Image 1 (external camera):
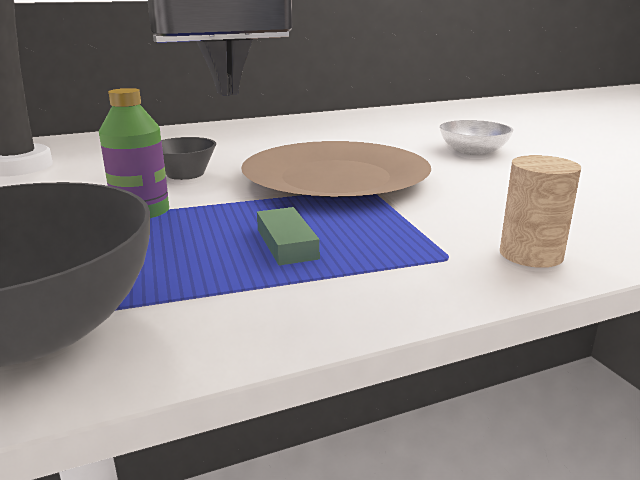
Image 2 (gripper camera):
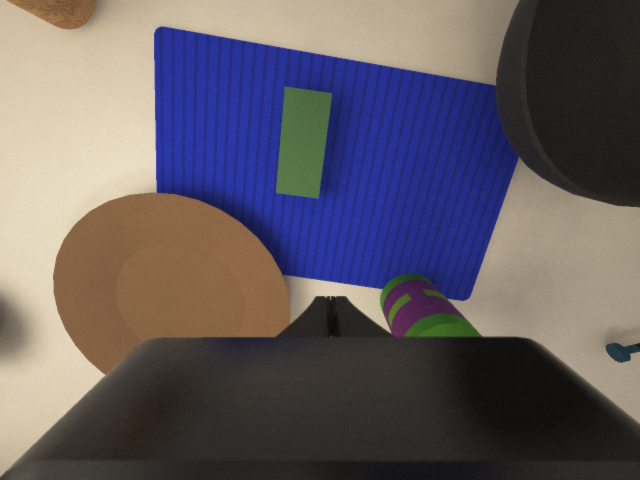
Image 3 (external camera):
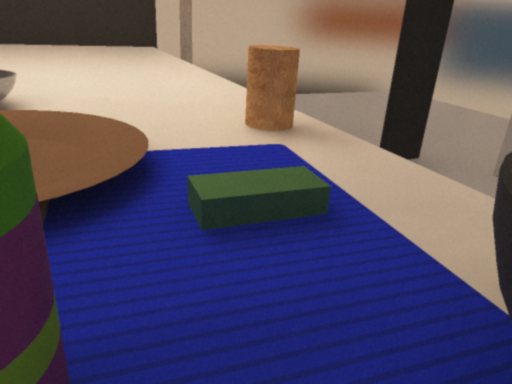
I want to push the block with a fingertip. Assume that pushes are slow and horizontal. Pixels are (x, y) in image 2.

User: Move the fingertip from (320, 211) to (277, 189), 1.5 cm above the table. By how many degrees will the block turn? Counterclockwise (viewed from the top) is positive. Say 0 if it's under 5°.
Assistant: -28
